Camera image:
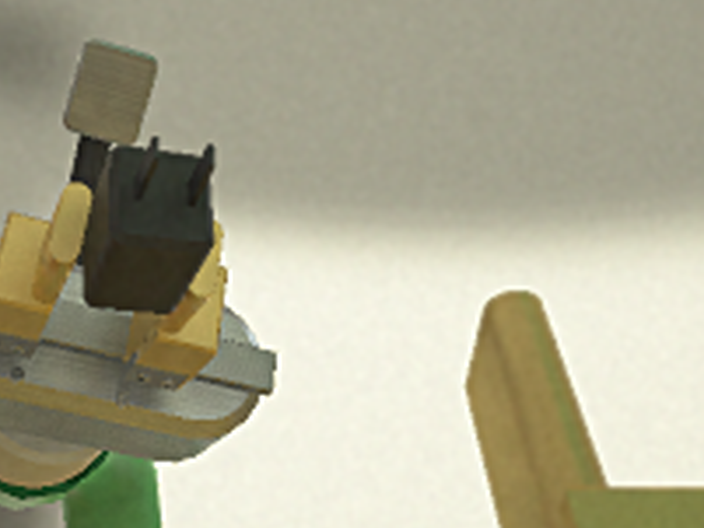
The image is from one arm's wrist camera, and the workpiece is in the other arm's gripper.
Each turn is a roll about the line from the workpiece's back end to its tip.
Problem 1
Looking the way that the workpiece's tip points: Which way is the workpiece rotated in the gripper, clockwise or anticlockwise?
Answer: Clockwise
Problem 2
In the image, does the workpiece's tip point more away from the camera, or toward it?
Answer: Toward
